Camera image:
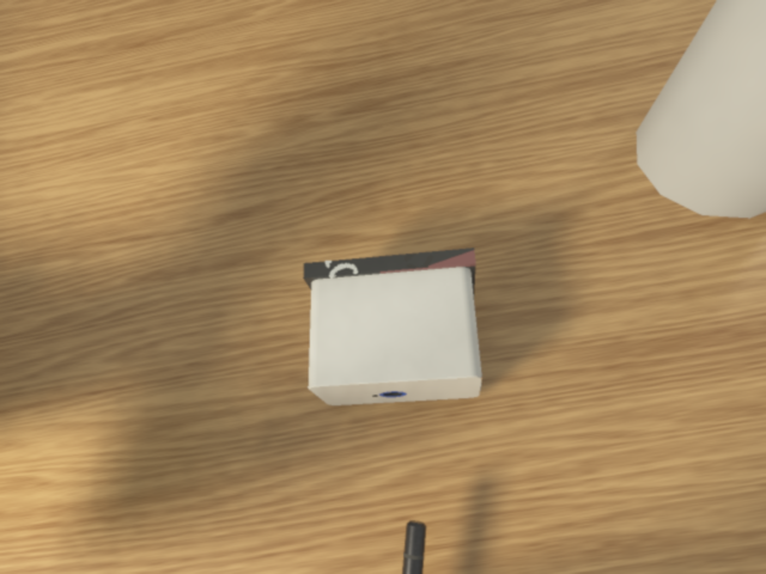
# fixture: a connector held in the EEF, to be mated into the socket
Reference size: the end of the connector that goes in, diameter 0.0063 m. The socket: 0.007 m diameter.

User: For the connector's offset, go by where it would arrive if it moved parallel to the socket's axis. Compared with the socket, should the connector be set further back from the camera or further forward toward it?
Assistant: Further back
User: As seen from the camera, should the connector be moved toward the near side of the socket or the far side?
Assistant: far
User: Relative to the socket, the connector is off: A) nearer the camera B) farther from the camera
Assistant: A
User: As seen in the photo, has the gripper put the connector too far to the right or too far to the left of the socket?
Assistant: It has put it too far to the right.
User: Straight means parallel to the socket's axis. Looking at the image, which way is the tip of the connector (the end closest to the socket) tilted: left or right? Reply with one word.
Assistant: right
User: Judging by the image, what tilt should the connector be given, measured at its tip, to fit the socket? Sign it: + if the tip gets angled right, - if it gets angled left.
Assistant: -8°
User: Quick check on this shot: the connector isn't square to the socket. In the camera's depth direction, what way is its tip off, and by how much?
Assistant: Toward the camera, 7°
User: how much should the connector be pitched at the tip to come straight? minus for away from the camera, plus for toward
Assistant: -7°
